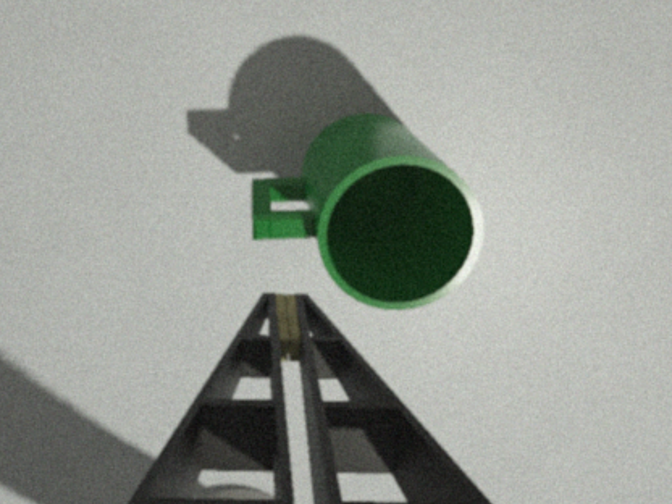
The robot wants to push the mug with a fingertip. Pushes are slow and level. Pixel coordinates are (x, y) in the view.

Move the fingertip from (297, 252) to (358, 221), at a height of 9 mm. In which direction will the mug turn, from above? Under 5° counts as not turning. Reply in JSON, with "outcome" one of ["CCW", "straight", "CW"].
{"outcome": "CCW"}

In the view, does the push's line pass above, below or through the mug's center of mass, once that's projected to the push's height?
Below it

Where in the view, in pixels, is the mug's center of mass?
(364, 197)

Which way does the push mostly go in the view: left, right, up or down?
right
